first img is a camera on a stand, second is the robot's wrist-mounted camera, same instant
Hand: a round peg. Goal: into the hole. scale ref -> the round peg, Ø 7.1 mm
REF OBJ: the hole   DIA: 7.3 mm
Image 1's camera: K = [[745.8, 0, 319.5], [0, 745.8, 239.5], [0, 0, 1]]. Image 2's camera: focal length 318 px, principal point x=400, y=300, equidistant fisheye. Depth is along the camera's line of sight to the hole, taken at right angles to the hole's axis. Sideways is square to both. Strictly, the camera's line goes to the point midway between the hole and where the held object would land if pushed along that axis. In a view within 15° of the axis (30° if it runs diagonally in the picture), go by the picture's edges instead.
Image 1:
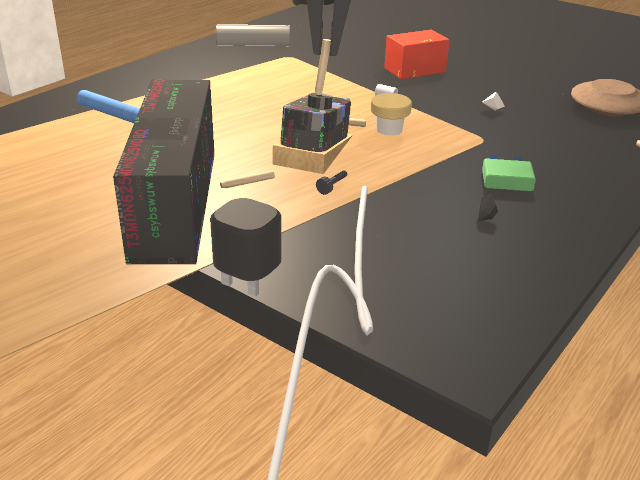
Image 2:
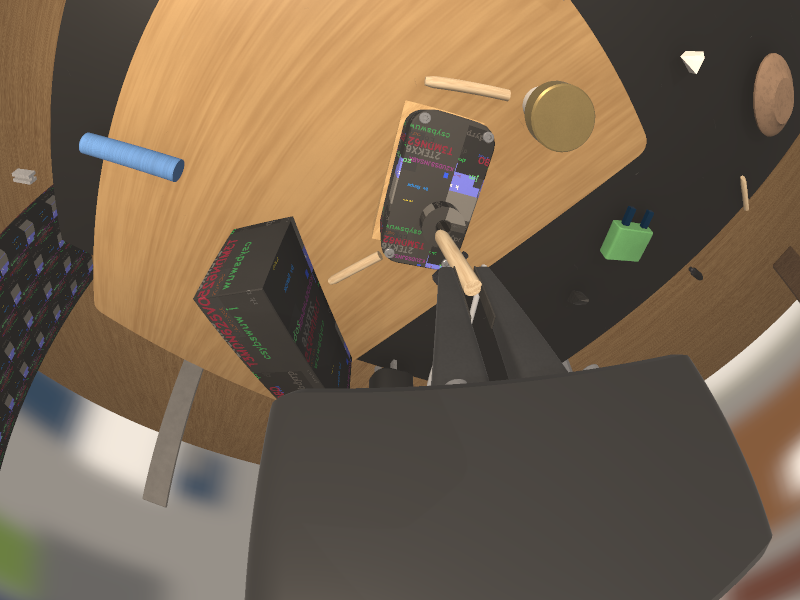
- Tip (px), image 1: x=318, y=94
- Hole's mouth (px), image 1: x=320, y=95
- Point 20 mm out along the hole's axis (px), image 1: x=322, y=72
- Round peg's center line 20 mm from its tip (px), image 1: x=321, y=71
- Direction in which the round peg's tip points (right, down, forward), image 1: [-0.16, 0.90, 0.40]
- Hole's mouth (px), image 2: x=444, y=228
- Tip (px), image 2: x=440, y=234
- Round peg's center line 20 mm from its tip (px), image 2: x=452, y=253
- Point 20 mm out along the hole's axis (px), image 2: x=453, y=244
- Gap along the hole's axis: 1 mm
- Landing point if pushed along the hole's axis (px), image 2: x=439, y=233
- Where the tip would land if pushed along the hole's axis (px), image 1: x=318, y=95
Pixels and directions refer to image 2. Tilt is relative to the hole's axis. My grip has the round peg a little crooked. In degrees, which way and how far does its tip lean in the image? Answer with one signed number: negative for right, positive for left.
3°
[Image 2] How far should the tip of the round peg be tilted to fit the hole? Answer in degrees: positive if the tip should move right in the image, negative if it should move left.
+3°
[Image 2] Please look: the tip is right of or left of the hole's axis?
Left
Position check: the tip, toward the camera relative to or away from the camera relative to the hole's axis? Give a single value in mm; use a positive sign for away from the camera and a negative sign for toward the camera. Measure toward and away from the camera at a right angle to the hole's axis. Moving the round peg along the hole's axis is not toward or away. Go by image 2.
1
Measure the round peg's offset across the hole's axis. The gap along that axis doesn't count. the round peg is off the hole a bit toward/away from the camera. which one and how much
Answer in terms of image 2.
away, 1 mm
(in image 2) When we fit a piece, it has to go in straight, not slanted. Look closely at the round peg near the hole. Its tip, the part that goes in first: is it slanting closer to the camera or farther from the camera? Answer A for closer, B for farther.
A
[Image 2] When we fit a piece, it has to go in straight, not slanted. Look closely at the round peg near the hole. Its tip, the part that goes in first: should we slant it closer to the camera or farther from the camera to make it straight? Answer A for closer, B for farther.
B
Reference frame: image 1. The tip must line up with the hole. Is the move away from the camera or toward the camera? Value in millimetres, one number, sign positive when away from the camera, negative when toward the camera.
3
